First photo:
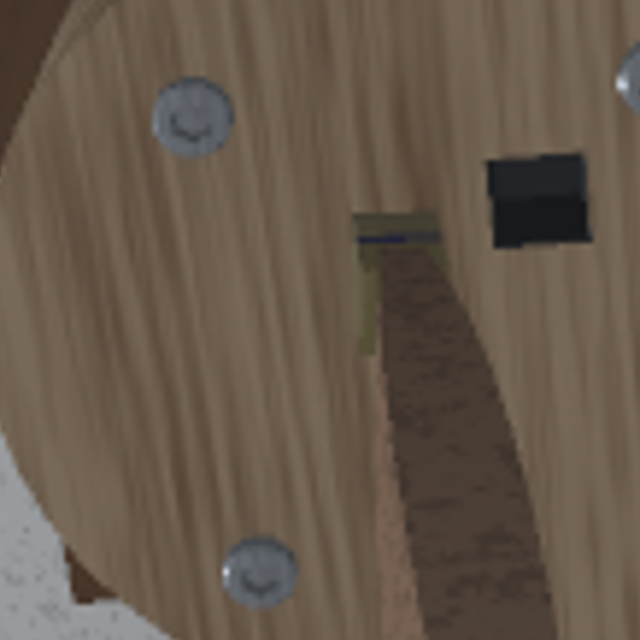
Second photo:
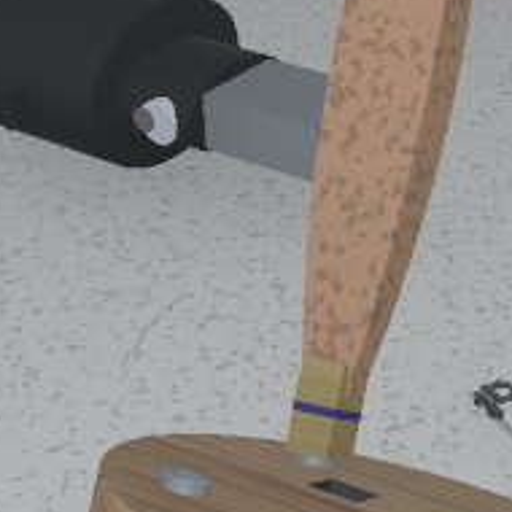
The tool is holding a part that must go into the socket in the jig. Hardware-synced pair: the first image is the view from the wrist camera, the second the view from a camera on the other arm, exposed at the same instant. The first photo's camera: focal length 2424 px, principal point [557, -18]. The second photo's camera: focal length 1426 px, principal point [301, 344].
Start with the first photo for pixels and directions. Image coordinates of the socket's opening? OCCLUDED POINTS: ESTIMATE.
[539, 201]
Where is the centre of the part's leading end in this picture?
[393, 250]
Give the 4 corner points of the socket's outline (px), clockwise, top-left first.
[489, 163], [581, 155], [588, 238], [497, 246]
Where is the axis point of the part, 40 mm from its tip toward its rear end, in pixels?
[459, 611]
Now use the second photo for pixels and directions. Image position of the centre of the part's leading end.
[318, 456]
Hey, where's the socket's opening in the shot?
[343, 490]
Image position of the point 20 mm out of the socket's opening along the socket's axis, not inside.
[391, 299]
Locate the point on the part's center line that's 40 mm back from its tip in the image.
[399, 45]
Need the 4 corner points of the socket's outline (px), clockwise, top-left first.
[308, 485], [332, 479], [378, 495], [356, 502]
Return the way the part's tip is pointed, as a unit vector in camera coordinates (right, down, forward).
[-0.19, 0.98, -0.01]
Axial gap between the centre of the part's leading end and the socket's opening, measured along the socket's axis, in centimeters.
0.45 cm
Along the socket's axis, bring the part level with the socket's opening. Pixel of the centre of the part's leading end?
[307, 500]
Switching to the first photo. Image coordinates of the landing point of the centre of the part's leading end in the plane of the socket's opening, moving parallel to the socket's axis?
[396, 213]
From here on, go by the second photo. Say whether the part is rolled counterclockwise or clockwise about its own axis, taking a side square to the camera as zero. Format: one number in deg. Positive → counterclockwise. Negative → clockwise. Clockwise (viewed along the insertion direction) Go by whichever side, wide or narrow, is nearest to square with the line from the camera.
-31
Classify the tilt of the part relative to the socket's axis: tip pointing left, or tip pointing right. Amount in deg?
right, 3°
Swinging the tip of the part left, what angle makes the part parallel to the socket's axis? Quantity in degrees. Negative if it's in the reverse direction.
3
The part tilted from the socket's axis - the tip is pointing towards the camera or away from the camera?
towards
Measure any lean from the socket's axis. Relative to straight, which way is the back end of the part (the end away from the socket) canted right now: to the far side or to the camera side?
Far side
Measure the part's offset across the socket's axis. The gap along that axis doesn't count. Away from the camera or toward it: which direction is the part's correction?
Away from the camera.
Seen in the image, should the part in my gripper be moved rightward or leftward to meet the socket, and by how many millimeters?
Rightward, 3.2 mm
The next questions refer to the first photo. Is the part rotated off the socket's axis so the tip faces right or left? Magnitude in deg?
left, 6°
